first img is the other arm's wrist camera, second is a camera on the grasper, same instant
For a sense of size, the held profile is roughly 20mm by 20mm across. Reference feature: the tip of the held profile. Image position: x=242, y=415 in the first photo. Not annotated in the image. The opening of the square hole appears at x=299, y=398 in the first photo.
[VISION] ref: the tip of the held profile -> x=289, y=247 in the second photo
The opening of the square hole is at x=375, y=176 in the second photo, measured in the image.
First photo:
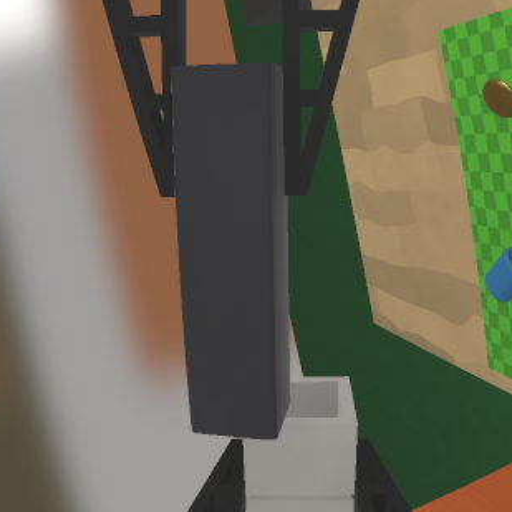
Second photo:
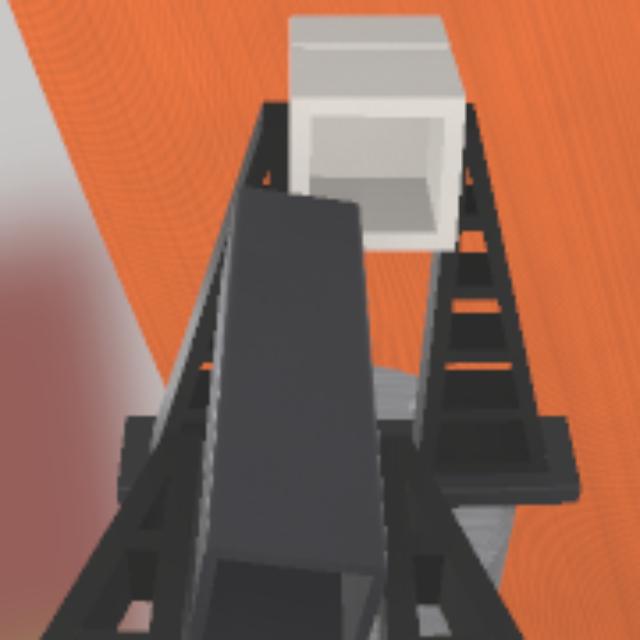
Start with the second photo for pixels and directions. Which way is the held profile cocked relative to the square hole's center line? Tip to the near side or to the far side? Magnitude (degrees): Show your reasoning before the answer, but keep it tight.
If it were straight, the held profile would be seen about 30° from end-on
It's seen about 32° from end-on
Its tail end leans 32 - 30 = 2° to the far side, so its tip points to the near side
So: near side, 2°
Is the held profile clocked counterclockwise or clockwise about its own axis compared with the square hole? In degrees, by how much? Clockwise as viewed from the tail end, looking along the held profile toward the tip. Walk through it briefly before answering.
Across its tip, its midline runs from x=228, y=238 to x=350, y=255
Matched to the square hole, that would run from x=227, y=246 to x=351, y=248
So it's rolled about 9° clockwise
So: clockwise, 9°
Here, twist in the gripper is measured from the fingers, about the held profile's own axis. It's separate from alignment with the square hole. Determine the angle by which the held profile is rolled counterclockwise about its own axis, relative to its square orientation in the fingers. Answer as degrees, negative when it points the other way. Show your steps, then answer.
Across its tip, its midline runs from x=228, y=238 to x=350, y=255
Square in the fingers, that would run from x=227, y=246 to x=351, y=248
So it's rolled about 9° clockwise
So: -9
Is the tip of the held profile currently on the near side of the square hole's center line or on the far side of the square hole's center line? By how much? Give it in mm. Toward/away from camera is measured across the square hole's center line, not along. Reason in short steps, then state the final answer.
The second photo: tip at x=289, y=247, square hole at x=375, y=176
The first photo: tip at x=242, y=415, square hole at x=299, y=398
Let g be the gap along the axis, d the offset away from the second photo's camera, and s the offset to the right in the second photo
s ≈ -14.4 mm
In the second photo it looks 9.6 mm out along the axis: 0.46 g + 0.88 d + 0.07 s = 9.6
In the first photo it looks -4.2 mm out along the axis: 0.89 g - 0.45 d + 0.04 s = -4.2
Solving: g = 1.6 mm, d = 11.2 mm
So: far side, 11.2 mm
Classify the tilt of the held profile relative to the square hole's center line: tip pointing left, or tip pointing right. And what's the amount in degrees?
right, 1°
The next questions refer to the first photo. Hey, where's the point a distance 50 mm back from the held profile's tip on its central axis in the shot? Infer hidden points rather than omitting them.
x=234, y=206
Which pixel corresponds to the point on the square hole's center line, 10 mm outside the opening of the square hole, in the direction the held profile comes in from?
x=299, y=363
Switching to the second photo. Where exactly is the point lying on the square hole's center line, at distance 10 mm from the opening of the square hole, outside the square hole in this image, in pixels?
x=379, y=206
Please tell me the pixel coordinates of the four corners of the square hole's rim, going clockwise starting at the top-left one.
x=311, y=115, x=445, y=116, x=437, y=233, x=308, y=233
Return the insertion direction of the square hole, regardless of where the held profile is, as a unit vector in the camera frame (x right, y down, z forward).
[0.00, -0.33, 0.94]
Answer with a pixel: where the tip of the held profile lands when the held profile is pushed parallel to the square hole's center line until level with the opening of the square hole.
x=289, y=242
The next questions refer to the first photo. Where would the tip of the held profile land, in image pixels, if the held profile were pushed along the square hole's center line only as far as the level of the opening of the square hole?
x=243, y=420
